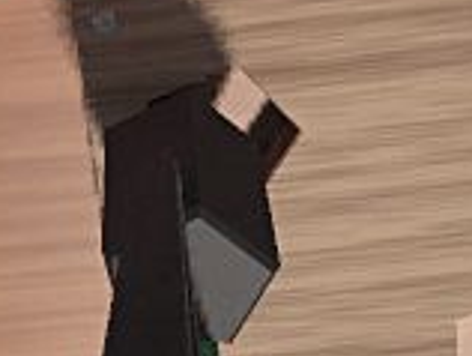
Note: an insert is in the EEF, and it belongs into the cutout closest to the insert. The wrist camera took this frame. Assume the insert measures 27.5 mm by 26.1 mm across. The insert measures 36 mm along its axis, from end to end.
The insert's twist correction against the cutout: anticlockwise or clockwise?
The twist correction is clockwise.

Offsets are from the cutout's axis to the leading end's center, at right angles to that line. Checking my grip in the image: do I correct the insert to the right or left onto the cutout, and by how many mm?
Right, 7.6 mm

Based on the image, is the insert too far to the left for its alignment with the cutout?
Yes

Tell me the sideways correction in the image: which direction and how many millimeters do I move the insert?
Right, 7.6 mm

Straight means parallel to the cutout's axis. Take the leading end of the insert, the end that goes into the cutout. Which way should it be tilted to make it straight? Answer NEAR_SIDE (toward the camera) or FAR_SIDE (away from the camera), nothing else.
FAR_SIDE

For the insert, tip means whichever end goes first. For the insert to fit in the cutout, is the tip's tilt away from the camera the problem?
No
